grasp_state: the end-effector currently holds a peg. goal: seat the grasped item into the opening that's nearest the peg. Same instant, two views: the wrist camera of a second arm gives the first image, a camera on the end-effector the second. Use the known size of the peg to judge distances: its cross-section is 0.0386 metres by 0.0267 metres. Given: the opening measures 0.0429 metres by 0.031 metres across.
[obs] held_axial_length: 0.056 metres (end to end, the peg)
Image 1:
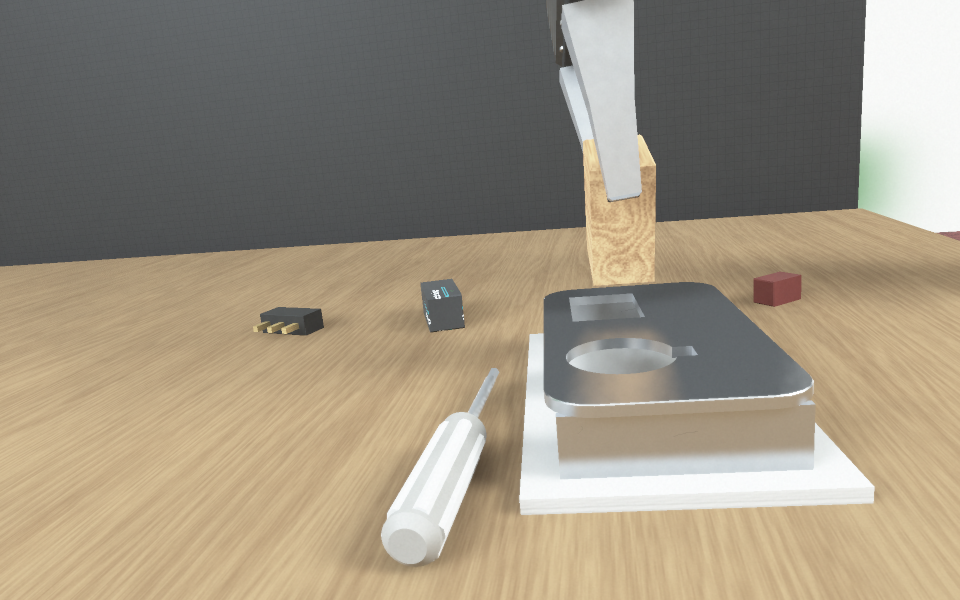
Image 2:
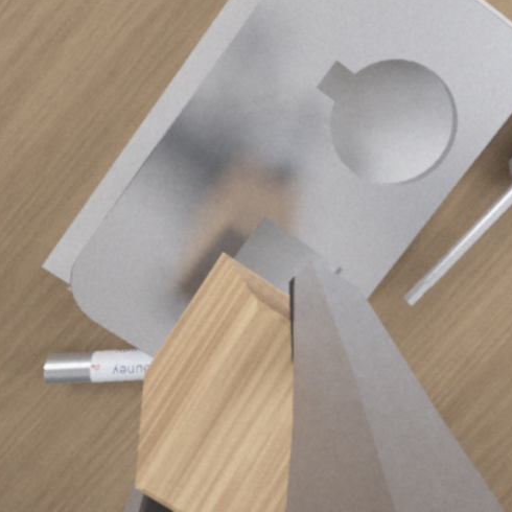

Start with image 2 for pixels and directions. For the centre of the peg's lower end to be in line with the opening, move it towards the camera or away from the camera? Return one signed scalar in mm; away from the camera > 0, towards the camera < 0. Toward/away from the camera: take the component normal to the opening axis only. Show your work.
Image 2: leading end at (222, 334), opening at (264, 295)
Image 1: leading end at (618, 265), opening at (604, 306)
Let g be the gap along the axis, d the offset away from image 2's camera, and s the offset to the right in image 2
s ≈ -12.6 mm
In image 2 it looks 9.9 mm out along the axis: 0.46 g + 0.89 d + 0.07 s = 9.9
In image 1 it looks 19.0 mm out along the axis: 0.97 g + 0.21 d - 0.16 s = 19.0
Solving: g = 16.8 mm, d = 3.5 mm
So: -3.5
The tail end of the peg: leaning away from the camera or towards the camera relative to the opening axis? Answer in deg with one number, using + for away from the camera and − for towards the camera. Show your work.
If it were straight, the peg would be seen about 31° from end-on
It's seen about 18° from end-on
Its tail end leans 31 - 18 = 13° towards the camera, so its leading end points away from the camera
So: -13
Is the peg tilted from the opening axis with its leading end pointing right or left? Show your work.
Leading end at (222, 334)
50 mm back along its center line: (251, 413)
If it were straight, that would be at (208, 475)
The difference has a component of 40.9 px right
At about 5.07 px/mm, that's 40.9 / 5.07 = 8.1 mm
Its tail end leans asin(8.1 / 50) = 9° that way, so its leading end points left
So: Left
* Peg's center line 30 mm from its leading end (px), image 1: (617, 206)
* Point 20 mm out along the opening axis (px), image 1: (602, 264)
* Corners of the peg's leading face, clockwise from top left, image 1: (589, 250), (639, 246), (651, 282), (596, 286)
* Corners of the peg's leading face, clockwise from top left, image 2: (223, 257), (290, 301), (221, 413), (150, 369)
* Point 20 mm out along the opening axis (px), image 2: (266, 329)
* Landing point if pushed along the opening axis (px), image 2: (225, 305)
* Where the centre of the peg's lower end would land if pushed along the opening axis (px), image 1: (620, 300)
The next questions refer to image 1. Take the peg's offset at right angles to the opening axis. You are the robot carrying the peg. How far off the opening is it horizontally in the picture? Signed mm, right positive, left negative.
+7.5 mm
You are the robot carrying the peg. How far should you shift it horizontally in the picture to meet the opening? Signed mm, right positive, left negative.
-7.5 mm
